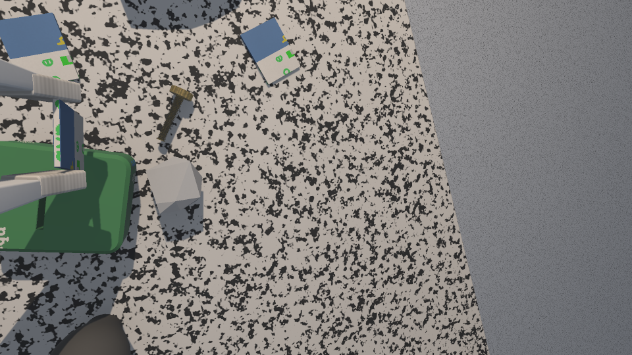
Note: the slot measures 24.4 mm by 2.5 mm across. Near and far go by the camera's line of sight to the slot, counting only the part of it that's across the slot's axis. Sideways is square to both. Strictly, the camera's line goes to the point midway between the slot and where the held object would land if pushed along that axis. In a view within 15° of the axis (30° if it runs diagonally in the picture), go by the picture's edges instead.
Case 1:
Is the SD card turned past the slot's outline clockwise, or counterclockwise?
counterclockwise
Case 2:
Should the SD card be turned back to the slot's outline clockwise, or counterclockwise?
clockwise
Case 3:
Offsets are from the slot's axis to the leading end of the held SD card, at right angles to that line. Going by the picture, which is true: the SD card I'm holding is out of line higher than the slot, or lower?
higher
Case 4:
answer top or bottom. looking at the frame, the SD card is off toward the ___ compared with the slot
top
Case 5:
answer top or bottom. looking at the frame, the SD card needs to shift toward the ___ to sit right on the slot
bottom
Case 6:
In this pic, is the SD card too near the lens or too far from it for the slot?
Too near
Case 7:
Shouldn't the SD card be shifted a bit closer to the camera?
No
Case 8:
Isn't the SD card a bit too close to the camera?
Yes
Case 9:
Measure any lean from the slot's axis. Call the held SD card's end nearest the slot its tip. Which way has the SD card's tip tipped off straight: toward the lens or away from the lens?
Away from the lens, by 3°.
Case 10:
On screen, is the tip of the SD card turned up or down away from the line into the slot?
down
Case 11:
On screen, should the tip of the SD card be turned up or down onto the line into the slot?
up
